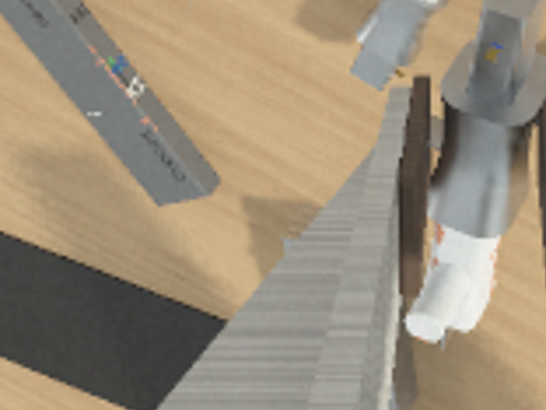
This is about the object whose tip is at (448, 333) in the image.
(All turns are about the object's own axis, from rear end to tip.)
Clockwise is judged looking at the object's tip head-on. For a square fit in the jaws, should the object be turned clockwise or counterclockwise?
clockwise
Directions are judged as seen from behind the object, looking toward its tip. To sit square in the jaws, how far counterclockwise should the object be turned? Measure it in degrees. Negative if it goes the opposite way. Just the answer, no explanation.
+21
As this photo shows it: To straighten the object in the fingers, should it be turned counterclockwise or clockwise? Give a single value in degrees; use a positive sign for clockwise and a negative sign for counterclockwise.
-21
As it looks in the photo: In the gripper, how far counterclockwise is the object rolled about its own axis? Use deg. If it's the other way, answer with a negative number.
-21
